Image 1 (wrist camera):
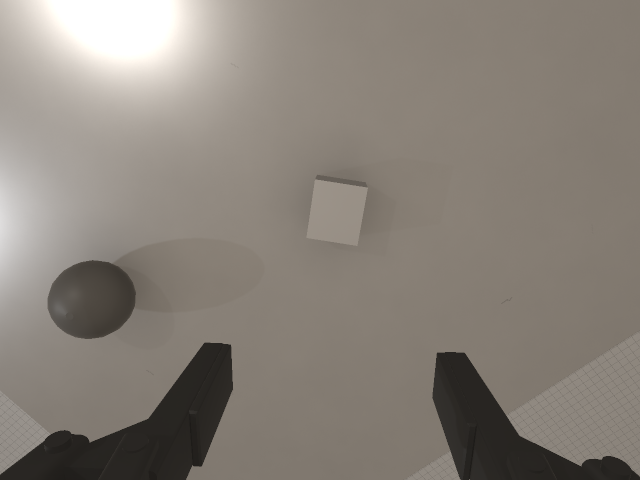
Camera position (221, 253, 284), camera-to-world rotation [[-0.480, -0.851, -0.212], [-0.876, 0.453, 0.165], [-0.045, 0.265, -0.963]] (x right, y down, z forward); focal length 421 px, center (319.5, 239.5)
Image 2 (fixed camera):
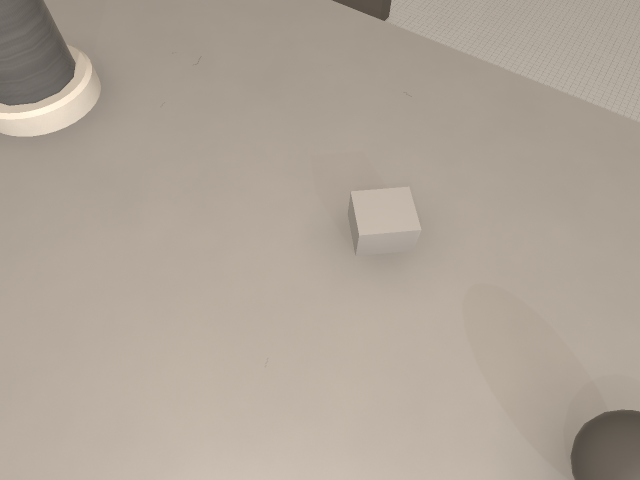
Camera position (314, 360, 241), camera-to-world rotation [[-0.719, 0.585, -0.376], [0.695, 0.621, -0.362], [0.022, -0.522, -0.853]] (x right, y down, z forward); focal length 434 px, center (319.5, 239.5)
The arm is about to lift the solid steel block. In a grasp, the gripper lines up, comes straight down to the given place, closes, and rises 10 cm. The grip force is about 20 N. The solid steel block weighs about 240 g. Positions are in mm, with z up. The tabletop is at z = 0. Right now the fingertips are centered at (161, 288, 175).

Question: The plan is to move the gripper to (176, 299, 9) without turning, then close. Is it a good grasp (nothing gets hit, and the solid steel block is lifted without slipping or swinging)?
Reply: No
